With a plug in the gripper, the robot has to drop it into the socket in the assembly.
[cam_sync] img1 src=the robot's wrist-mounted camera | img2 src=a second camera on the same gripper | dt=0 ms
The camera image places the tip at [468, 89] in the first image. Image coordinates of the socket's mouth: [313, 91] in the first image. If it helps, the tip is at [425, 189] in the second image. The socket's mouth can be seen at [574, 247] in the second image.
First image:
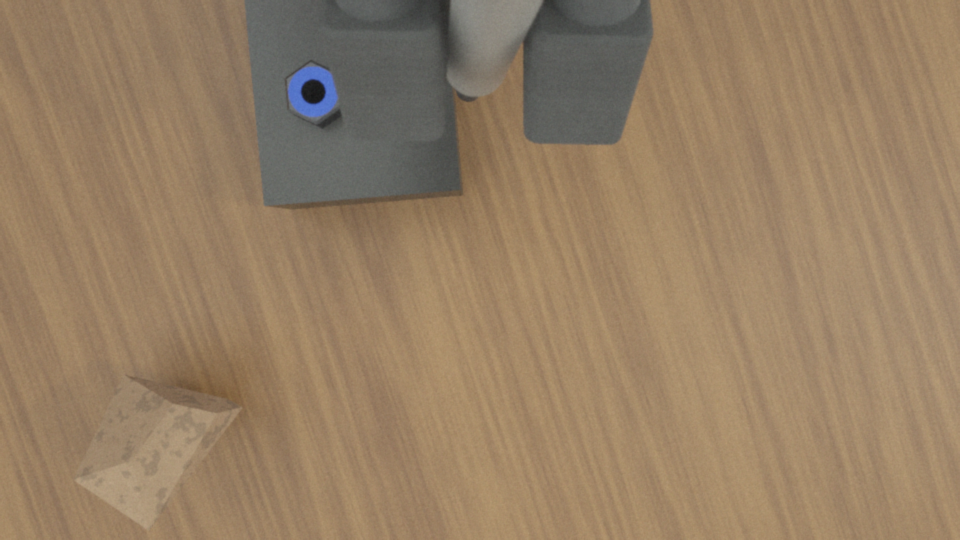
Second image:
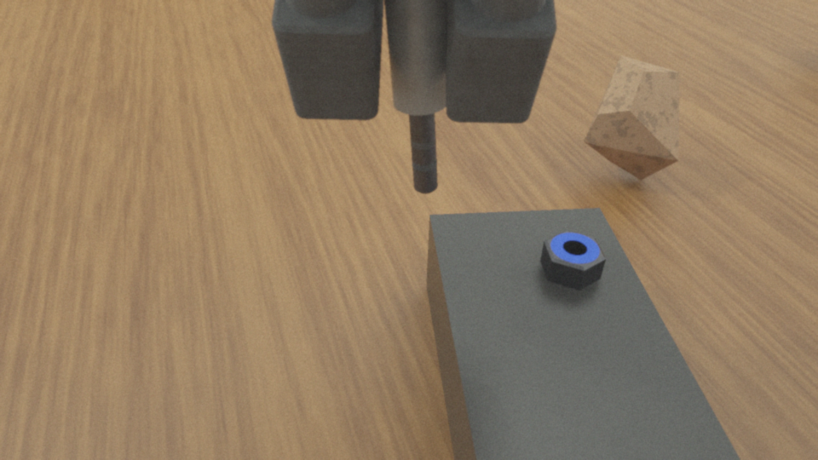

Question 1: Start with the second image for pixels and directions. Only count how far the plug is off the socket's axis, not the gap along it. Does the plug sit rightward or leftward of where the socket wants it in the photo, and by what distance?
Leftward, 23.0 mm
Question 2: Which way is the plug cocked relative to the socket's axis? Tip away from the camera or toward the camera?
Away
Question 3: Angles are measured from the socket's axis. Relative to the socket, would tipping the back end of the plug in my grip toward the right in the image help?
Yes
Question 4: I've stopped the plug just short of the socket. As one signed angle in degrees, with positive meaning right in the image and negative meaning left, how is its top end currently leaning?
-4°
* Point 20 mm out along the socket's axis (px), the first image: [275, 60]
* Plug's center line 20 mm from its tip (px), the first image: [479, 51]
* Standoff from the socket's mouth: 9.6 mm
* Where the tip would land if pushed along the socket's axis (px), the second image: [423, 240]
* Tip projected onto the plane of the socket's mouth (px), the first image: [469, 102]
